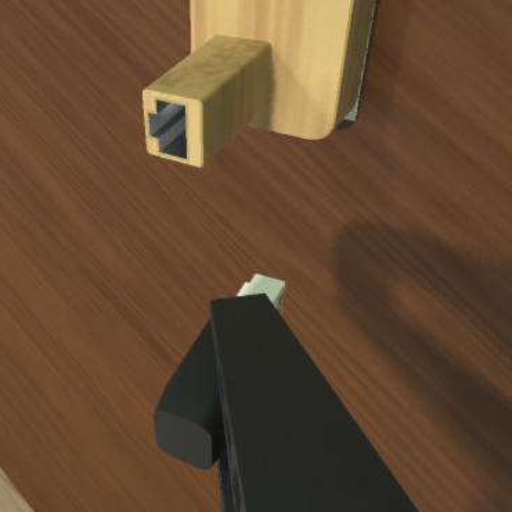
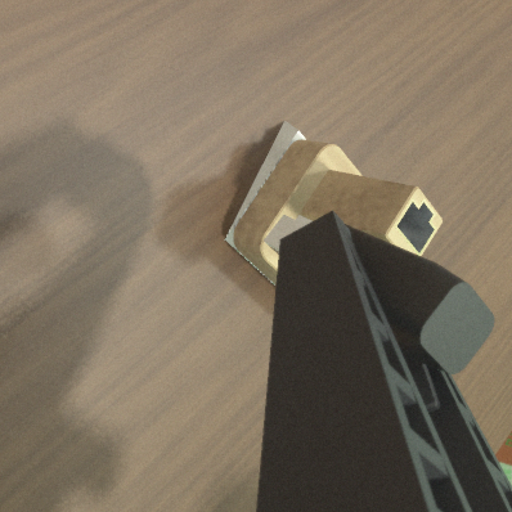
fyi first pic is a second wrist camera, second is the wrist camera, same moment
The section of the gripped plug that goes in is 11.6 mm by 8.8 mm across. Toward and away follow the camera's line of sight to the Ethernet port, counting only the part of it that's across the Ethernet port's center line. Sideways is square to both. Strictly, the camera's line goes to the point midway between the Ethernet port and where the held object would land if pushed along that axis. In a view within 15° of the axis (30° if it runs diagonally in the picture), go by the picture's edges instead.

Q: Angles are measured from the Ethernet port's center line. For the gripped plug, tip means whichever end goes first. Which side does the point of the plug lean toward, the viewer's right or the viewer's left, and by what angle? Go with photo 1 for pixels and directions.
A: The viewer's left, 6°
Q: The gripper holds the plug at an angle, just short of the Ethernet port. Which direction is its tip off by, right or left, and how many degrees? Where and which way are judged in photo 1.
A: Left, 6 degrees
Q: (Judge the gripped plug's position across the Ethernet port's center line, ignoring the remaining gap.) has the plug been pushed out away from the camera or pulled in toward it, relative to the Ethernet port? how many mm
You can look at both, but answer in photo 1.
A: pushed out away from the camera, 14 mm
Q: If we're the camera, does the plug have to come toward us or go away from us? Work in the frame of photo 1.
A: toward us
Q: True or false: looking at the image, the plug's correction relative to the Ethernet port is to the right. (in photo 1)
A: False
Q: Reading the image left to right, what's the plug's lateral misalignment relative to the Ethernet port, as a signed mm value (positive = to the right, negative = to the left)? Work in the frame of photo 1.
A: +40 mm
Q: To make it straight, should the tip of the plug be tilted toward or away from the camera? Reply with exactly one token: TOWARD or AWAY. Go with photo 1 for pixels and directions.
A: TOWARD
